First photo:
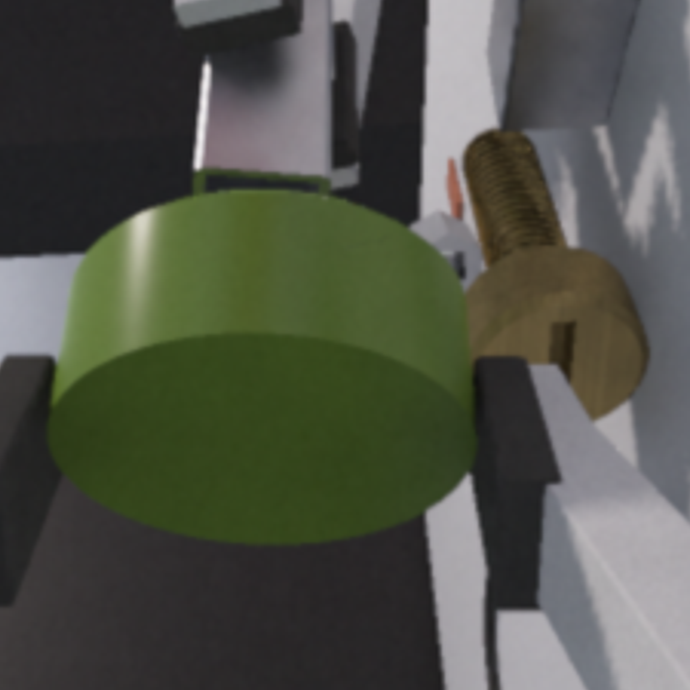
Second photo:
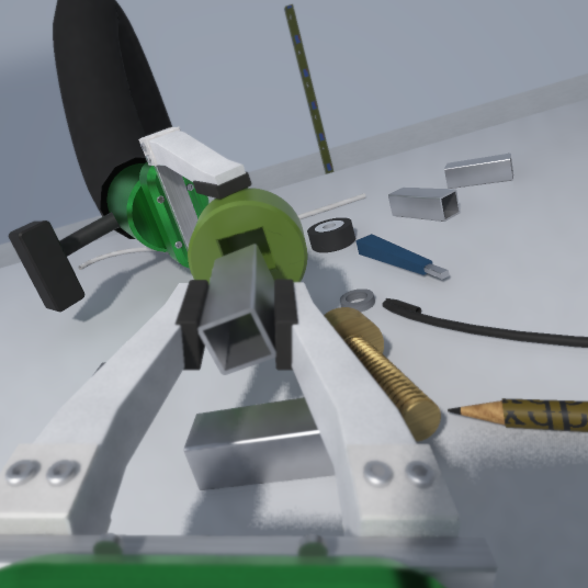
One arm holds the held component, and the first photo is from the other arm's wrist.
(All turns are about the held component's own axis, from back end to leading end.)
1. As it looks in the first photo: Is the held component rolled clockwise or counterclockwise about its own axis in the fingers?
Clockwise
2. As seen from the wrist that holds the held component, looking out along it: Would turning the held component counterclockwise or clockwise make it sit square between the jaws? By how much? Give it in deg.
Clockwise, 23°
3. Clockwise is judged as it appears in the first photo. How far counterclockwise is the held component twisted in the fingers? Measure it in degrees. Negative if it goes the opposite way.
-23
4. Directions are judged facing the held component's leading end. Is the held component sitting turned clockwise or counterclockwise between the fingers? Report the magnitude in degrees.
Clockwise, 23°
